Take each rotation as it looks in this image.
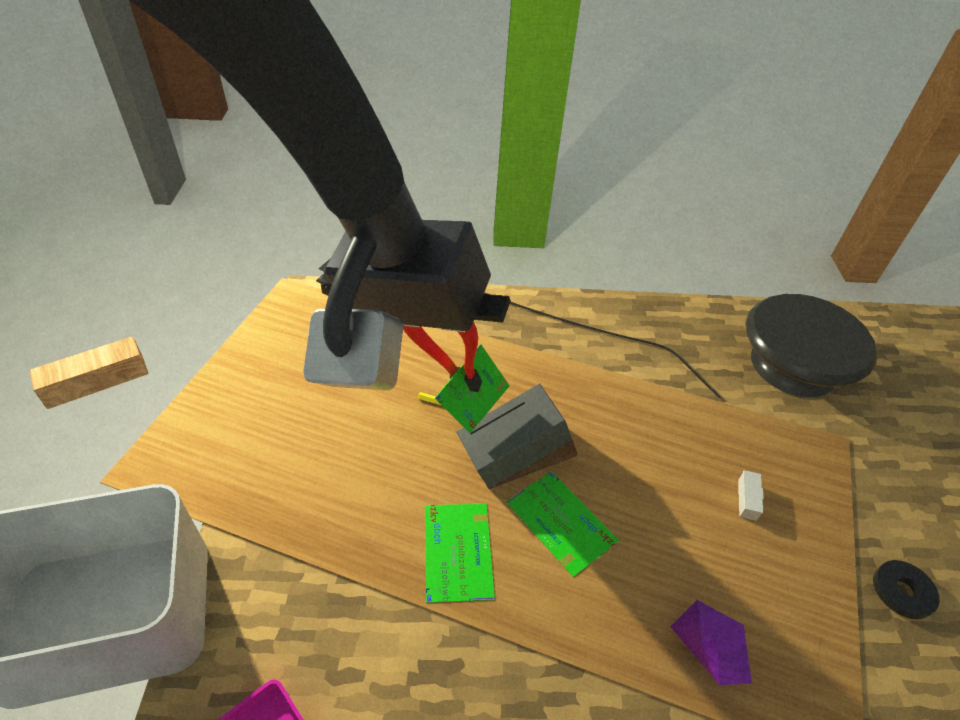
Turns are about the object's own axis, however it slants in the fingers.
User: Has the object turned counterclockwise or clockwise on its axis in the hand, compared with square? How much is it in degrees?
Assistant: Clockwise, 26 deg
